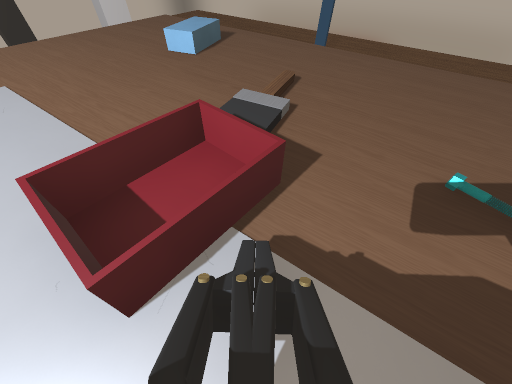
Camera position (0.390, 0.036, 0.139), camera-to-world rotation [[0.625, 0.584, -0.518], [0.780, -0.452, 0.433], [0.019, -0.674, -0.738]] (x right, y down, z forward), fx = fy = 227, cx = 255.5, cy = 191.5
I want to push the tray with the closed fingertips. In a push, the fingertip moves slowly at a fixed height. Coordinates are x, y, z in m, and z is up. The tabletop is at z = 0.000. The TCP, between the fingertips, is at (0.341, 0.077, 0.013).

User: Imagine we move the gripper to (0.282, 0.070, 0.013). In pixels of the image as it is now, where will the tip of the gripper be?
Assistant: (195, 200)

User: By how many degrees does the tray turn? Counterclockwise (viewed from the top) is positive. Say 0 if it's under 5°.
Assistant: 0
